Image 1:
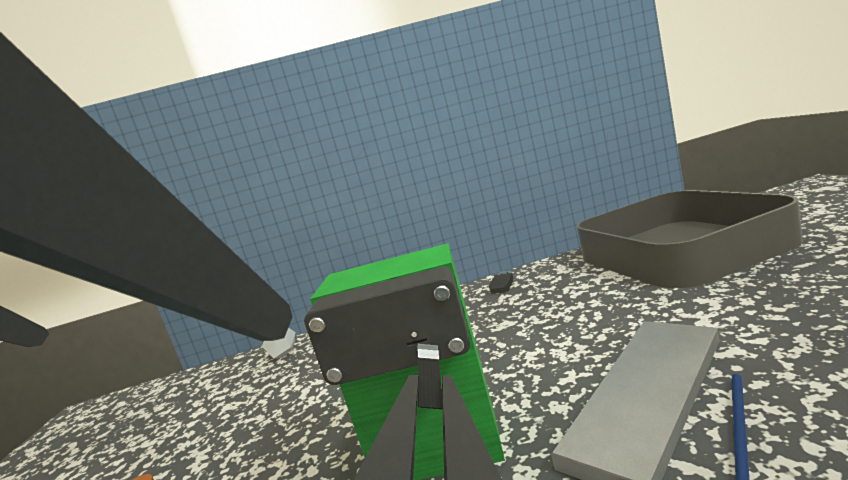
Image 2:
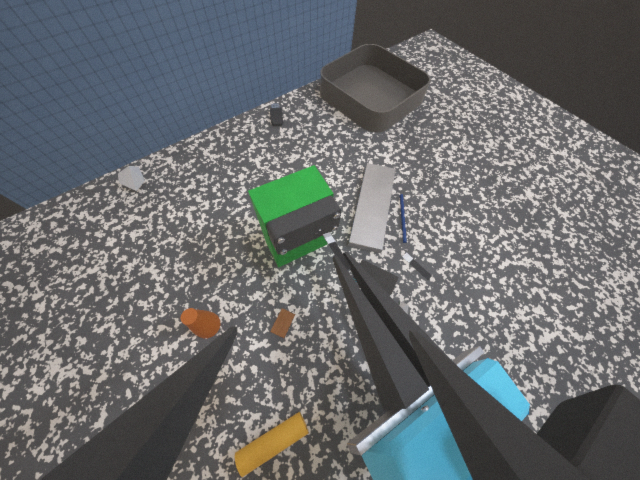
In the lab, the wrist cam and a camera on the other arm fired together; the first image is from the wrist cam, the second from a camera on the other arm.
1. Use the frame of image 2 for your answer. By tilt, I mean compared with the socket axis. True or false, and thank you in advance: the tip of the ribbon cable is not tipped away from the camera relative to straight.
True
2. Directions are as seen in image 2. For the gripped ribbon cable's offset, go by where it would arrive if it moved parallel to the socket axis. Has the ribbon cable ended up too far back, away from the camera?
Yes
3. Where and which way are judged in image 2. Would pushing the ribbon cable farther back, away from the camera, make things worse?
Yes
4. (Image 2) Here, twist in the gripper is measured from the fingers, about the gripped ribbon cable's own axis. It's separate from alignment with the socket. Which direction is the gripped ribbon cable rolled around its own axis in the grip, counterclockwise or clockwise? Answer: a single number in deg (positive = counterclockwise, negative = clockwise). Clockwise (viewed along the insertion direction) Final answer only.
-6
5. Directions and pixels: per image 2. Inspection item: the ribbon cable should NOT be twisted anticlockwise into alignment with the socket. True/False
False
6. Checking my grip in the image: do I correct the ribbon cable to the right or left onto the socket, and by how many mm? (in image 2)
Left, 4.2 mm
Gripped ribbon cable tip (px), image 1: (427, 345)
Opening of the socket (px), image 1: (416, 342)
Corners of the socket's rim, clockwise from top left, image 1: (406, 343), (426, 338), (426, 341), (407, 346)
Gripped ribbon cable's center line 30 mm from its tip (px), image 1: (430, 391)
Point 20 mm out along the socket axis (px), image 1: (414, 367)
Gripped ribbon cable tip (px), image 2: (326, 233)
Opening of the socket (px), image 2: (319, 232)
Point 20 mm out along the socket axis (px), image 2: (330, 250)
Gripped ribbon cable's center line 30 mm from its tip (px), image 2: (343, 261)
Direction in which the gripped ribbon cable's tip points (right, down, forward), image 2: [-0.49, -0.81, 0.32]
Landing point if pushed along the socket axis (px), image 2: (324, 230)
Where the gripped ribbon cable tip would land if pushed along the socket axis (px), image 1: (427, 341)
